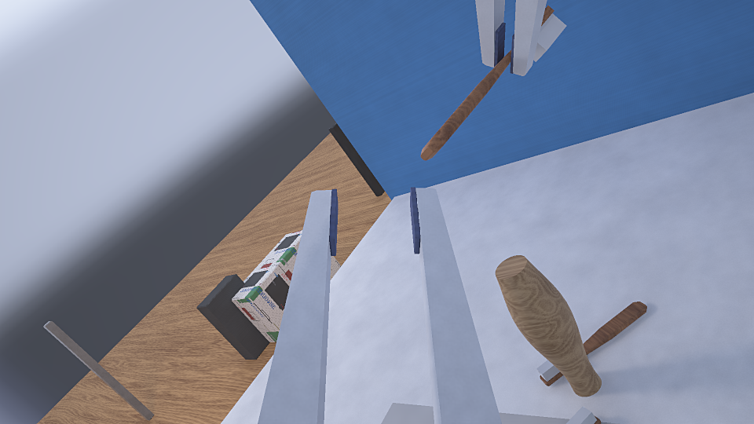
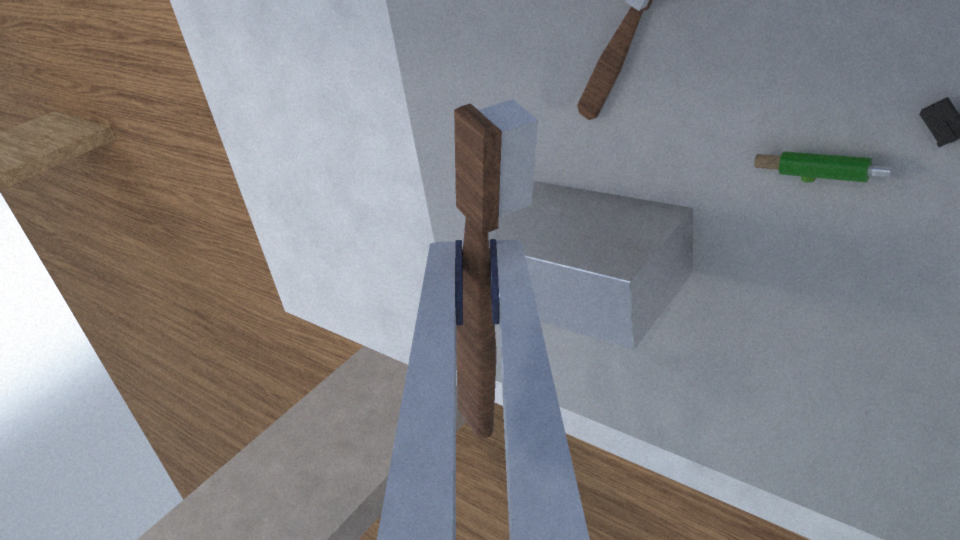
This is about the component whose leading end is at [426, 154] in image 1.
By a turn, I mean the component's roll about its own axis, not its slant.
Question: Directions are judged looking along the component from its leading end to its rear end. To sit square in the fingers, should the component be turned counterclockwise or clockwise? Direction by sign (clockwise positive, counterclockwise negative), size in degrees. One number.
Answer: -30.1
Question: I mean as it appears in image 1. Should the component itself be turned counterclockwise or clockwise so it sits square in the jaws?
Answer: Counterclockwise
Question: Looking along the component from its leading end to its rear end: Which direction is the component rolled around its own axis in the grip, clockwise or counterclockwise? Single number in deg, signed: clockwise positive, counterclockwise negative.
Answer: 30.1
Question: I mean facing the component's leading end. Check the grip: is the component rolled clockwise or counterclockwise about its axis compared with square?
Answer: Clockwise
